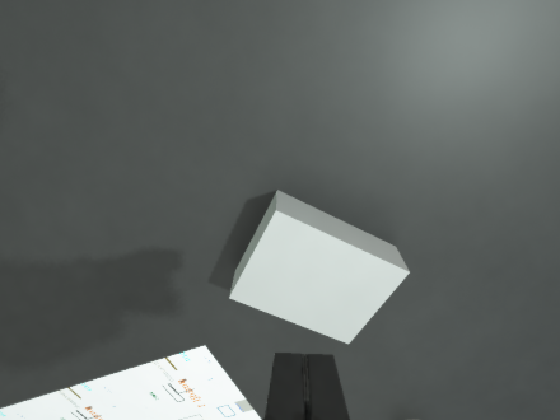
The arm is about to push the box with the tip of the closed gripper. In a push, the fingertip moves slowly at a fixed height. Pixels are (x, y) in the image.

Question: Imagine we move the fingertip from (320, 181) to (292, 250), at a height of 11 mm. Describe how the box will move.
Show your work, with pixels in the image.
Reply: In the image, it goes mostly down.
The center of mass is at (315, 271). Projected to the push's height, it's at (314, 267).
The push's line passes left of the center of mass.
Pushing down, left of the center of mass, turns it counterclockwise.
Answer: It slides, and turns counterclockwise by about 30° (seen from above).
